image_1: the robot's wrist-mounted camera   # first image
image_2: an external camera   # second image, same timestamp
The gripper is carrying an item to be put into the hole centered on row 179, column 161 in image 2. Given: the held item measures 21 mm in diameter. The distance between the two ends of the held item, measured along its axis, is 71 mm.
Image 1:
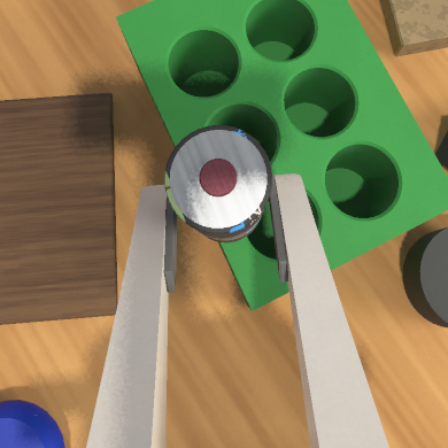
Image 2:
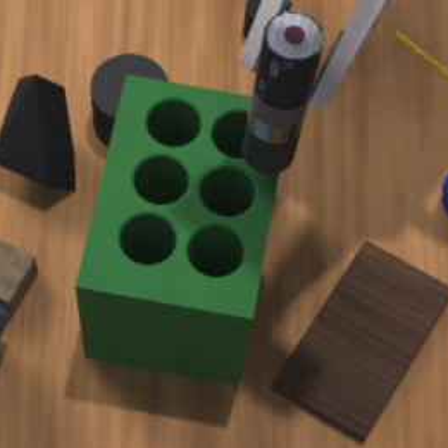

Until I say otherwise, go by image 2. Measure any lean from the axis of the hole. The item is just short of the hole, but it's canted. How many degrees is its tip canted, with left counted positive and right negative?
+1.7°
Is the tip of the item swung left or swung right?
It's swung left.
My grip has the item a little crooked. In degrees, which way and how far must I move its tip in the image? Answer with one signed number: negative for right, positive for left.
-1.7°
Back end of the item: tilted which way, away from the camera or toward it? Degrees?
Away from the camera, 1.5°
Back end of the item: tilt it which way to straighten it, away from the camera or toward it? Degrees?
Toward the camera, 1.5°
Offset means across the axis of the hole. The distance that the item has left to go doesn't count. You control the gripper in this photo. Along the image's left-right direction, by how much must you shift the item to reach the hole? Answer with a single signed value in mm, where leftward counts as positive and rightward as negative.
+41 mm
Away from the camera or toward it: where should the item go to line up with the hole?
Toward it
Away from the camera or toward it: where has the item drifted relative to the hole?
Away from it
